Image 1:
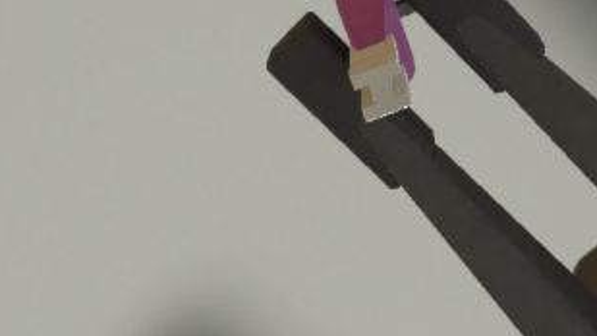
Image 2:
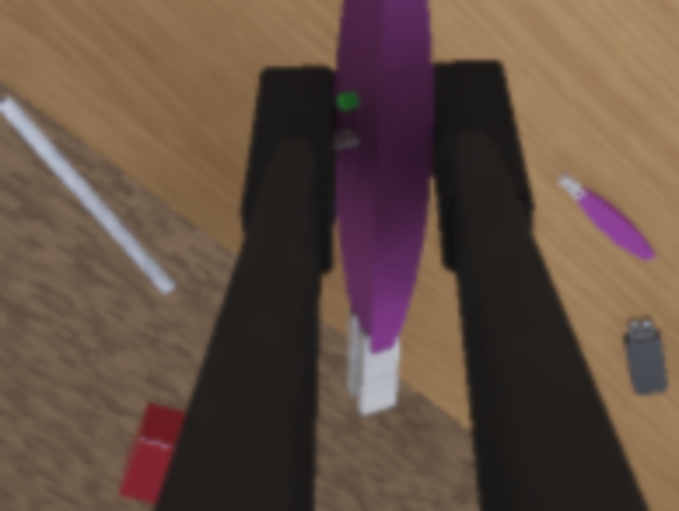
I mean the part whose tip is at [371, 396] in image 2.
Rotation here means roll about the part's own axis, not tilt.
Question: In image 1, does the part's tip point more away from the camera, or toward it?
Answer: Toward

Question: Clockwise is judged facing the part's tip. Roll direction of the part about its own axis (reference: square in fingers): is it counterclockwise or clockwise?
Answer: Clockwise
